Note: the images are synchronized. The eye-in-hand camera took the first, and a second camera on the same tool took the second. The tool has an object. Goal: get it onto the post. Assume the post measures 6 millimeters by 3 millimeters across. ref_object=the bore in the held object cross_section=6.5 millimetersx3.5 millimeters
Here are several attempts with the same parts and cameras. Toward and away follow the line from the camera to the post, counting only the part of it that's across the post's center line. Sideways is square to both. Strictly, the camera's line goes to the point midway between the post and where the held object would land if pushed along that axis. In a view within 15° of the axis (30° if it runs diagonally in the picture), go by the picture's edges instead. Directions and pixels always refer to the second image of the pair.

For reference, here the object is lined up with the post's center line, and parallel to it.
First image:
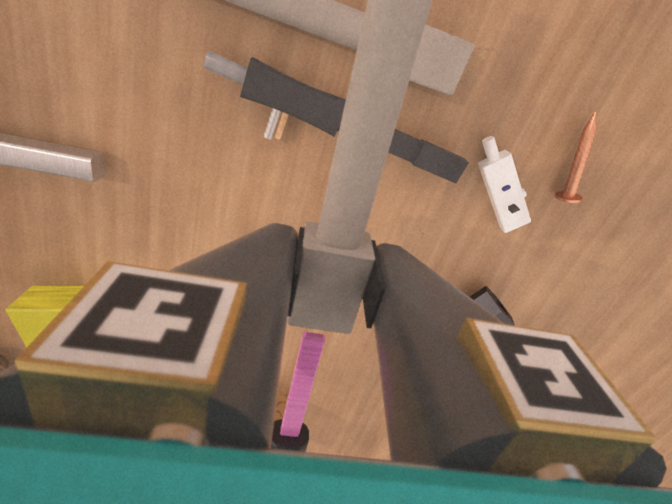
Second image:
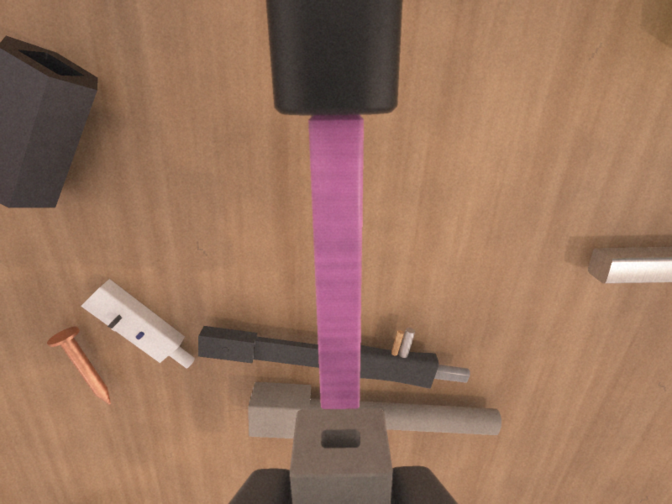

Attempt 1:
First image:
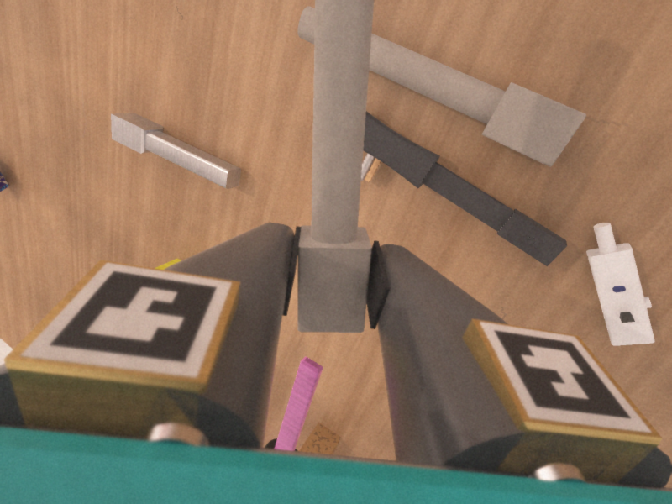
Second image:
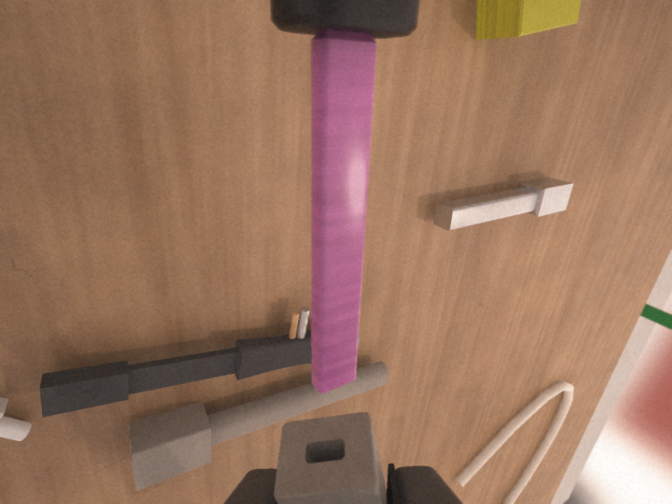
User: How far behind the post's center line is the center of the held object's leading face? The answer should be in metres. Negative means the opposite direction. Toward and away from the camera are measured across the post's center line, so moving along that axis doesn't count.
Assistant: +0.0011
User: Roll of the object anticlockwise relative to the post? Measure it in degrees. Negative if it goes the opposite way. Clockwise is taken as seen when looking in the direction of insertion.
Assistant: +30
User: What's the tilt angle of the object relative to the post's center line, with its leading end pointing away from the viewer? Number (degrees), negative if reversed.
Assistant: -6
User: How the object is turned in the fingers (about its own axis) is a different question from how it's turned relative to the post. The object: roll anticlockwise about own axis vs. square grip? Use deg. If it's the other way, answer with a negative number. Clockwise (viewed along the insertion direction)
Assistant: 0
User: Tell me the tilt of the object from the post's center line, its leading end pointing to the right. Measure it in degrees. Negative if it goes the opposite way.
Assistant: -12

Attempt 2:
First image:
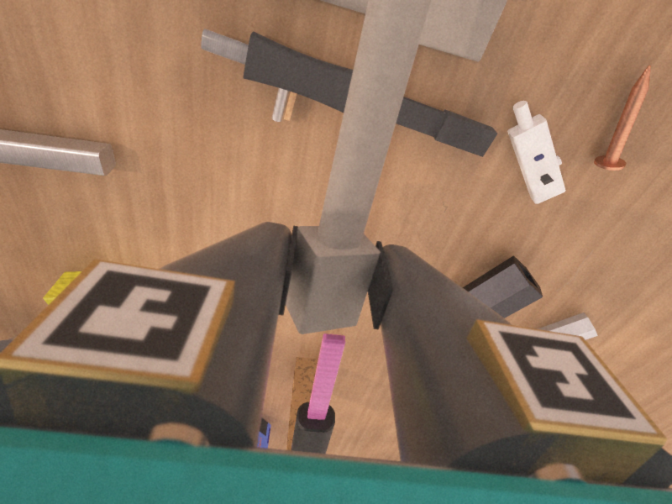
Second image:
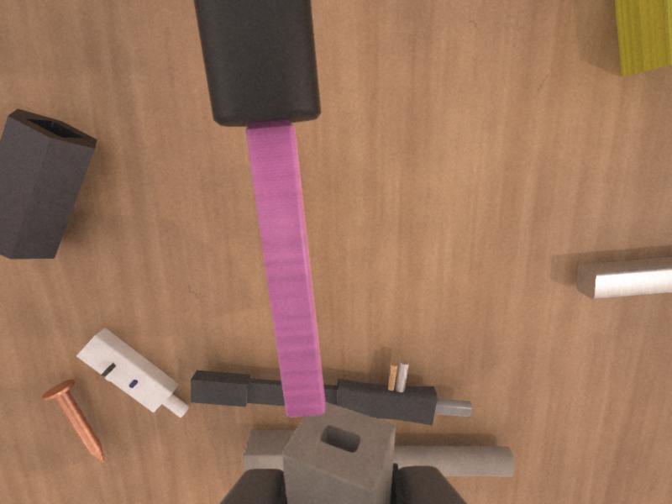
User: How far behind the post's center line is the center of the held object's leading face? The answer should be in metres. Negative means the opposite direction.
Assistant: +0.0012
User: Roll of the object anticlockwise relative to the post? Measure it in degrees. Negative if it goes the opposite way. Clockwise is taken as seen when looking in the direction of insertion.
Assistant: +23
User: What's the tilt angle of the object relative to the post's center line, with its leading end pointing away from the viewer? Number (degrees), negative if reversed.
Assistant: -9
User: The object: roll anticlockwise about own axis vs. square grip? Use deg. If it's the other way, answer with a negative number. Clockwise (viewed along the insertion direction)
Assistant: +23
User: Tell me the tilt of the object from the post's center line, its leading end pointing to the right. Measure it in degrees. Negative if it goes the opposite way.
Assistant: +3

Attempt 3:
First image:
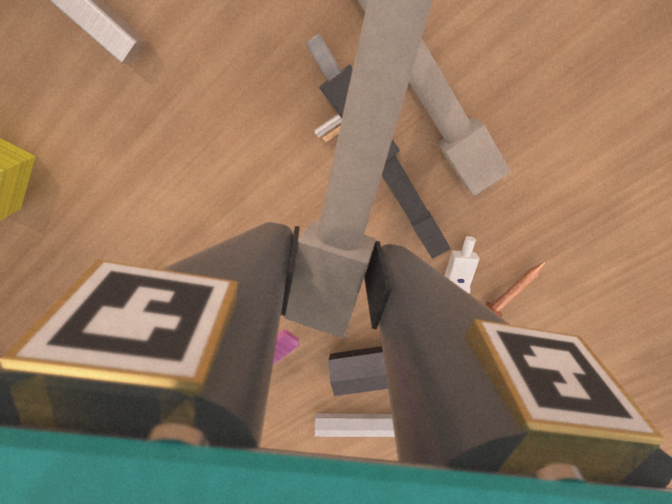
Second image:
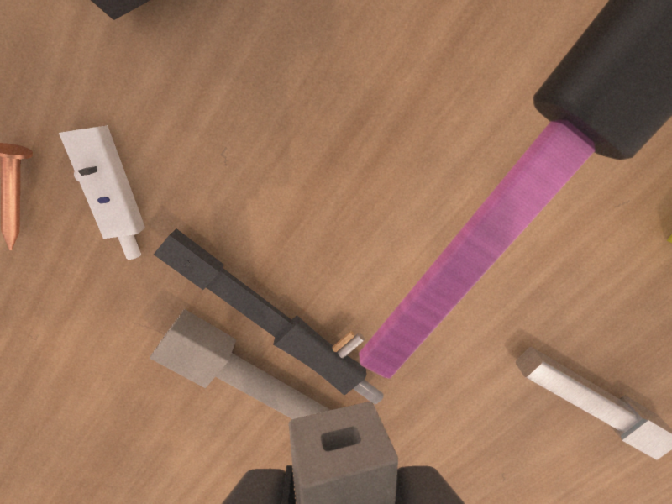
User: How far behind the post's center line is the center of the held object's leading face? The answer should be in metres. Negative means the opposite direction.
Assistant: -0.0012
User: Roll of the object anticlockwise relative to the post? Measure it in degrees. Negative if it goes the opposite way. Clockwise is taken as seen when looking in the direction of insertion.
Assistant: -15
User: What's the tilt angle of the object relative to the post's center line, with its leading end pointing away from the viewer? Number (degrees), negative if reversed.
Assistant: -20
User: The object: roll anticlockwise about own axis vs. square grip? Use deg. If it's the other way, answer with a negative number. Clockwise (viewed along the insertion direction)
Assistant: -15
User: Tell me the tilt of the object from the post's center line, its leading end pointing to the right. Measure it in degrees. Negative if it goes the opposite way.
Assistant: -28
